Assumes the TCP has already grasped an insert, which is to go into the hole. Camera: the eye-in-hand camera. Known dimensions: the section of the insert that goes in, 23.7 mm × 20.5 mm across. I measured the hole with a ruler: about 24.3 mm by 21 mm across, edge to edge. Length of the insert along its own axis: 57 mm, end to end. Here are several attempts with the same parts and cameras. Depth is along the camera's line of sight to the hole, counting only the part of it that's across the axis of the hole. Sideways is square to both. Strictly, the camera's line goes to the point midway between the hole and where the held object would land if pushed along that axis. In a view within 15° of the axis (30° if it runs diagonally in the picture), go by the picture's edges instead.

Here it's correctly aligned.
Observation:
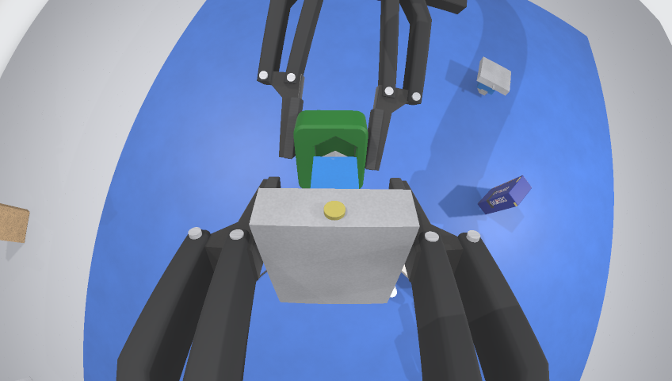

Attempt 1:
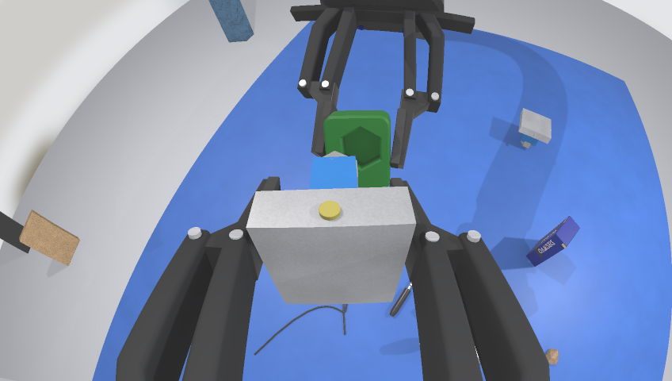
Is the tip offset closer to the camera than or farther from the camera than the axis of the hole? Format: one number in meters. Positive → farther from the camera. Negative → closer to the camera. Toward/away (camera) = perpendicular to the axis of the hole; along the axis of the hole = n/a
0.0065
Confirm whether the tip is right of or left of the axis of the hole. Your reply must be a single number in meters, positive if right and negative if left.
-0.0077
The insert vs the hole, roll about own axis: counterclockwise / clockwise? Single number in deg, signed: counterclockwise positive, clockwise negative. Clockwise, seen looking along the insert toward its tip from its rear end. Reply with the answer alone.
-3
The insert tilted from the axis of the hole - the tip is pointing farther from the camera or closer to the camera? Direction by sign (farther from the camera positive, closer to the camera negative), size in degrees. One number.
-13
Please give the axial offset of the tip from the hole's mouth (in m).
0.0223 m

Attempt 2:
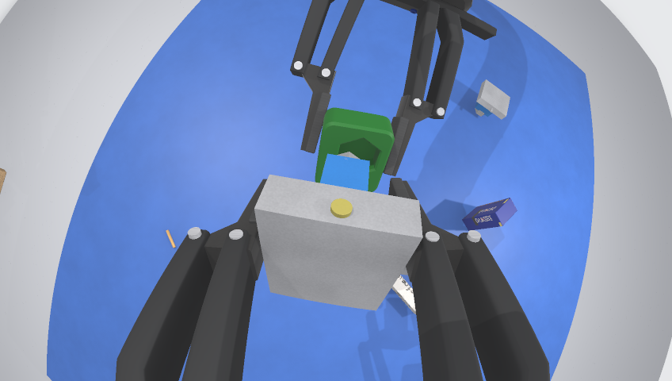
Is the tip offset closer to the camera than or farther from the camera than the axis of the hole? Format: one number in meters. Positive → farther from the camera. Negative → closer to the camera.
-0.0016
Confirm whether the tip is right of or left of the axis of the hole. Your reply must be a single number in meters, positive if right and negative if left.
-0.0061
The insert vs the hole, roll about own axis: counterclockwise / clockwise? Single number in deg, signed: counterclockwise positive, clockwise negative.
3
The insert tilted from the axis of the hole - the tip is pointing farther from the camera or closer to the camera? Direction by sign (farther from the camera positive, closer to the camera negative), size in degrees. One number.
1
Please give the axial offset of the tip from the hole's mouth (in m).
0.0112 m

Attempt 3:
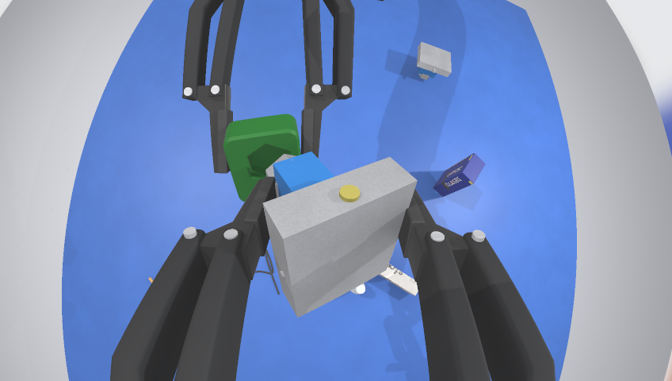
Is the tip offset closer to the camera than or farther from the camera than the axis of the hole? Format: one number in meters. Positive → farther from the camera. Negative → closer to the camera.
0.0012
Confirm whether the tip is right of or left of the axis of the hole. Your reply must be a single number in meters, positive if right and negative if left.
0.0078
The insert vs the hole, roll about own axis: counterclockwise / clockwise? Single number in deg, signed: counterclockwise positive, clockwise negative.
-3
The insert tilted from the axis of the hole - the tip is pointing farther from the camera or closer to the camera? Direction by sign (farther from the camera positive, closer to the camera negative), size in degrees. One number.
2
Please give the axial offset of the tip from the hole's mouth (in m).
0.0051 m

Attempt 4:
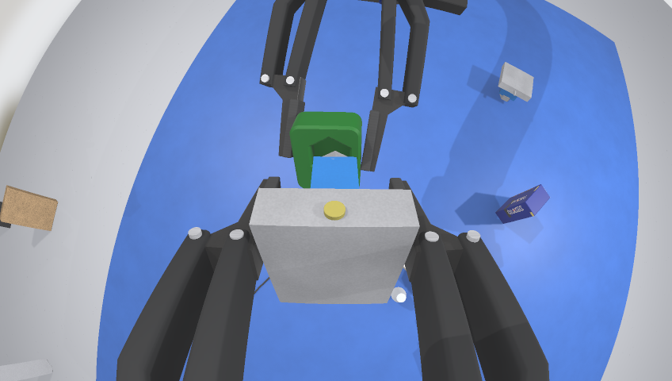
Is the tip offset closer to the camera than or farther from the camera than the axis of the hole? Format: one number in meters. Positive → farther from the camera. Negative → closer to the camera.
-0.0032
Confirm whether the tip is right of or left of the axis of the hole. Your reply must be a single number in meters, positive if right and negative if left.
0.0036
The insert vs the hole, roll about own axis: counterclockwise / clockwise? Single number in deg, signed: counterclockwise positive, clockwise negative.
-3
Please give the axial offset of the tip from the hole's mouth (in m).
0.0123 m

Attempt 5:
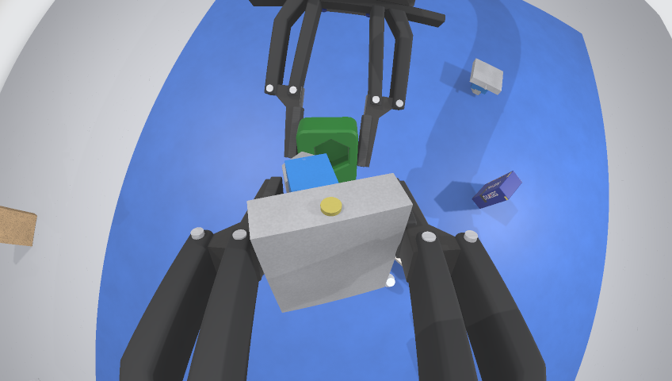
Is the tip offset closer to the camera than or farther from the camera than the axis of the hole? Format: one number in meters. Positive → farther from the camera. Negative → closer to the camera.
-0.0154
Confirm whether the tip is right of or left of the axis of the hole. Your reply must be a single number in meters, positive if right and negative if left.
-0.0145
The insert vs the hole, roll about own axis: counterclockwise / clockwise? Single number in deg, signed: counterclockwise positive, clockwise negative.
-1
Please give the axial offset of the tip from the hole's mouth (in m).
0.0315 m

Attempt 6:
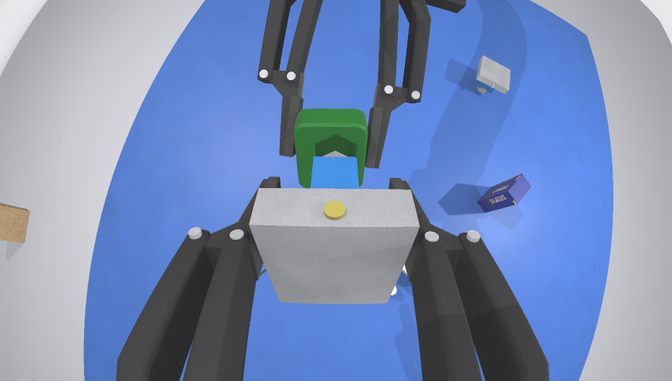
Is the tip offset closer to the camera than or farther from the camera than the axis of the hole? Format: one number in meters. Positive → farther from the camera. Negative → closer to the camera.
0.0001
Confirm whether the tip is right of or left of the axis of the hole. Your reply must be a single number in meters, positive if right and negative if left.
0.0000
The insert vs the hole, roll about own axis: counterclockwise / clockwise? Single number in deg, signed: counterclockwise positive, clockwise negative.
0
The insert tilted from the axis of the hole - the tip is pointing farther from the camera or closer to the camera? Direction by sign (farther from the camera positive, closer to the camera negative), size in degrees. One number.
0
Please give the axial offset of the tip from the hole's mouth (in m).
0.0106 m
